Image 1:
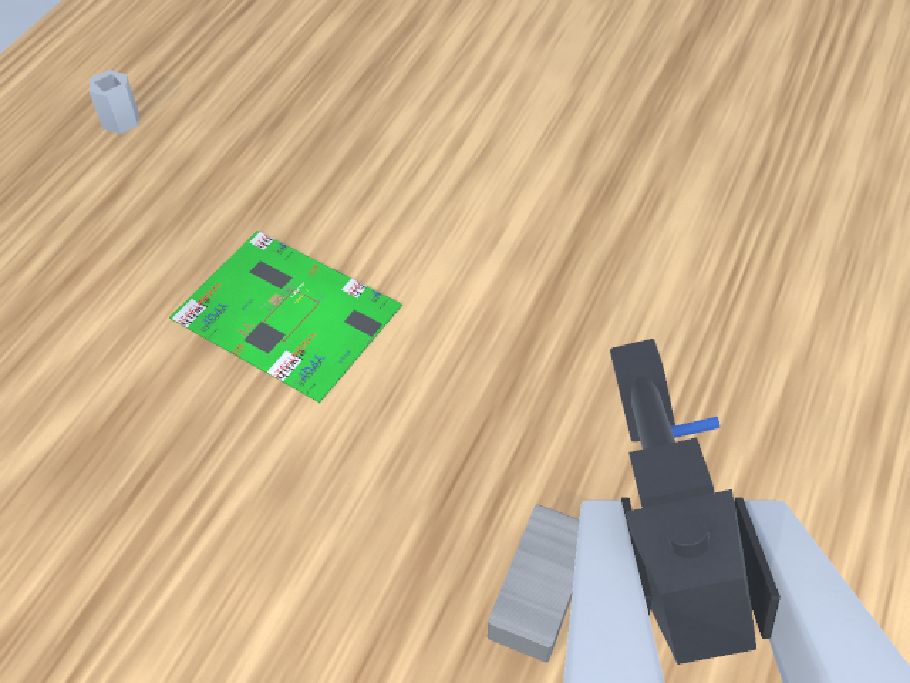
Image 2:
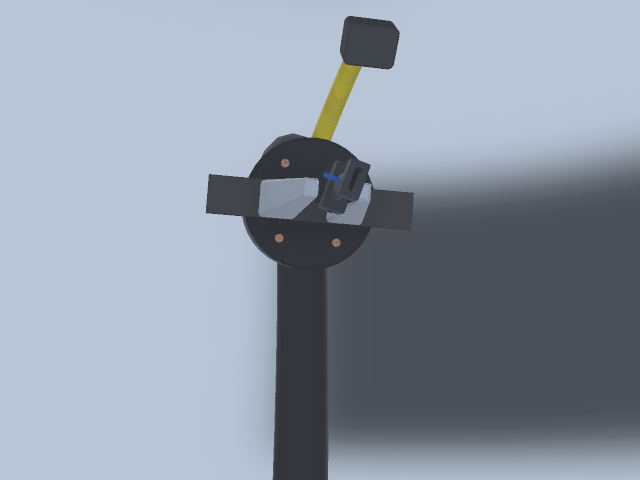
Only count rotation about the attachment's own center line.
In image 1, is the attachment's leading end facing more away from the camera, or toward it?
Away

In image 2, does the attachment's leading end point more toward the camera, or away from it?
Toward

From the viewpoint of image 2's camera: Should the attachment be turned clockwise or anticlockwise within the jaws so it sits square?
Anticlockwise

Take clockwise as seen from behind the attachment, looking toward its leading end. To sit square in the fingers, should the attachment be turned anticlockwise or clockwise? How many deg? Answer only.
15.7° clockwise

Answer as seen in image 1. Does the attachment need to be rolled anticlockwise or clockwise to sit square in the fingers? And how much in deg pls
15.7° clockwise

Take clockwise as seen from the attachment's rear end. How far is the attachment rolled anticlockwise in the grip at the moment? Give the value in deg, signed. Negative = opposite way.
15.7
